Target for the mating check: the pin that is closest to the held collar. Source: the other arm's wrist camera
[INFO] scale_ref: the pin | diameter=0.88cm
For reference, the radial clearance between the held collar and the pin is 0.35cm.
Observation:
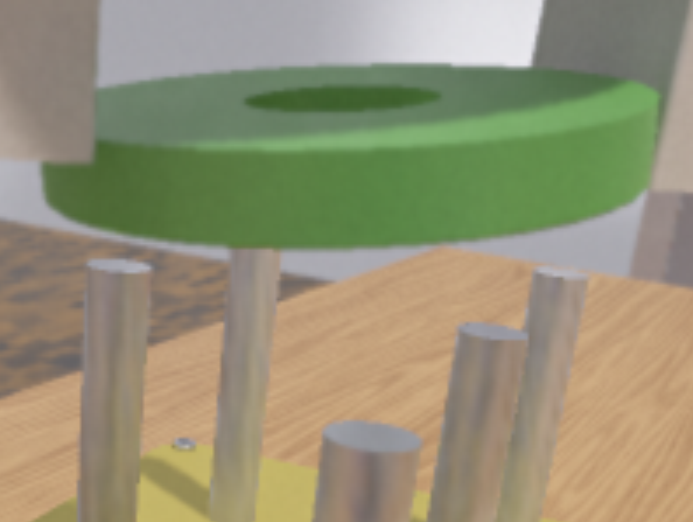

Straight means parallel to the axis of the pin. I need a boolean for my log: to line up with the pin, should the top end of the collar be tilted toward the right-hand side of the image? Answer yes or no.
yes

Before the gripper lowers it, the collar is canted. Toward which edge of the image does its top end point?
Left

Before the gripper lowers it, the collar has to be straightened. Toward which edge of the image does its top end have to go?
Right

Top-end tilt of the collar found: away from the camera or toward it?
The top end is tilted 4° toward the camera.

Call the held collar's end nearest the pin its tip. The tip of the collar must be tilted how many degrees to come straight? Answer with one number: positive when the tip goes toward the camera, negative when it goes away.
+4°

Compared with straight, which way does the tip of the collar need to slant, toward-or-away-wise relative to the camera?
Toward the camera

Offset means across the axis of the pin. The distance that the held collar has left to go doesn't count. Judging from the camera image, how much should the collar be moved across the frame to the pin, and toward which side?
5 mm toward the right

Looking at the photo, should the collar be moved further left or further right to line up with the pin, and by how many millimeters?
Further right, 5 mm
